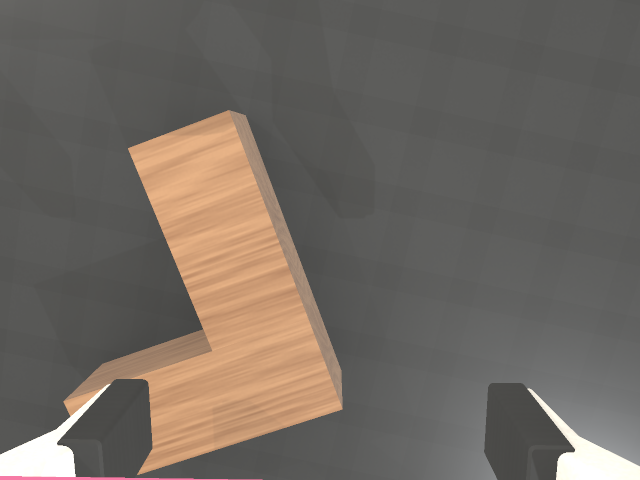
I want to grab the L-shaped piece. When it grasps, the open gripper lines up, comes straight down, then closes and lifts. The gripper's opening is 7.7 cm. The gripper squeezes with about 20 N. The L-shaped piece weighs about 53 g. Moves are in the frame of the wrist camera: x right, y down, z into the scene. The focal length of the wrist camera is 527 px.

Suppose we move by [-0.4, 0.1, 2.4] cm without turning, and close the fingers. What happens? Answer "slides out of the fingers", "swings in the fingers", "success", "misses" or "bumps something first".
bumps something first
